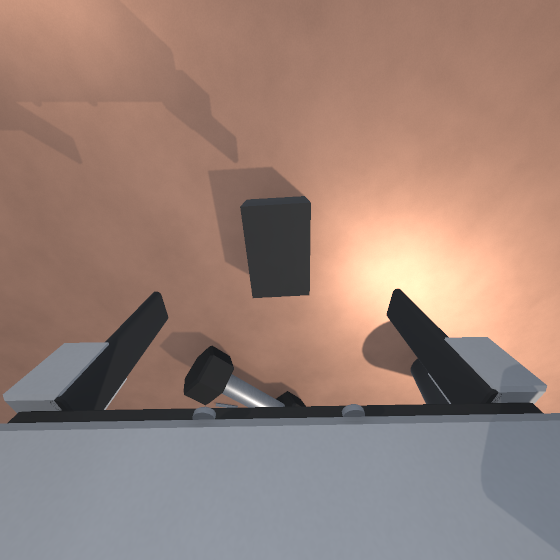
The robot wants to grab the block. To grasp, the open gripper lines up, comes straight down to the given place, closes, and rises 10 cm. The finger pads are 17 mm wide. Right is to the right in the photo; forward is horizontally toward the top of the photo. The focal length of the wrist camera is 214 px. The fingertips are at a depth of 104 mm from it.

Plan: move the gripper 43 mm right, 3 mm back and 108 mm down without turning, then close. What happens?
A finger hits the block on the way in.

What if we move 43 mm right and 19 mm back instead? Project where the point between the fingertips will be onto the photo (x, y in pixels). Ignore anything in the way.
(359, 332)

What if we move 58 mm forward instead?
(277, 169)
